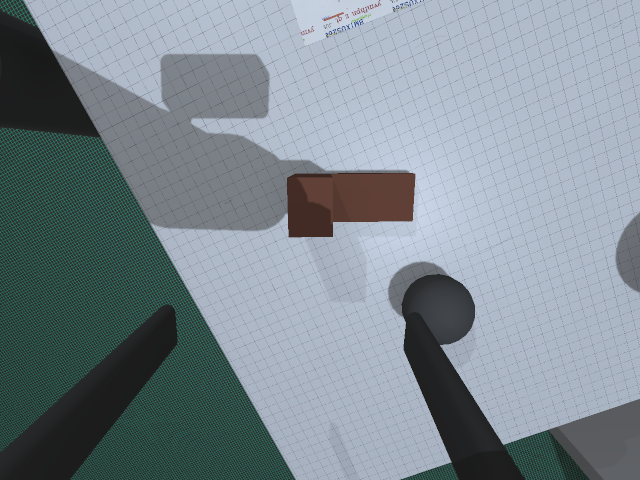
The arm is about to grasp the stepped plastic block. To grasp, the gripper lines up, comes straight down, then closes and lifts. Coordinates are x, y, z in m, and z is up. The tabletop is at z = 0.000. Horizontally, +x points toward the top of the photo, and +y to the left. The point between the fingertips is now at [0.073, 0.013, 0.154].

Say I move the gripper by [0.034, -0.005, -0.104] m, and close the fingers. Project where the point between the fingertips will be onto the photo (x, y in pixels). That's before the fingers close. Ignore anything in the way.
[311, 202]

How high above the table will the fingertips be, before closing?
0.050 m

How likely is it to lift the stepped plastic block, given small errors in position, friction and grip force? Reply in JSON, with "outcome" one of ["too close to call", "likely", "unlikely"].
{"outcome": "likely"}

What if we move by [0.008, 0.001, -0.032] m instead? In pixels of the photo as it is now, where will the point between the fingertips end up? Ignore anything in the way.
[294, 278]

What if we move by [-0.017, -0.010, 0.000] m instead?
[316, 369]

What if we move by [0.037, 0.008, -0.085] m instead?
[290, 202]

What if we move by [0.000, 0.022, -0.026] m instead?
[247, 300]

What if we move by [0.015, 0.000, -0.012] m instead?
[292, 279]

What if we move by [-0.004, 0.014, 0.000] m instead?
[253, 337]

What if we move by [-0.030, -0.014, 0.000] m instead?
[328, 396]

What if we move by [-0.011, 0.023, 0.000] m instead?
[231, 353]
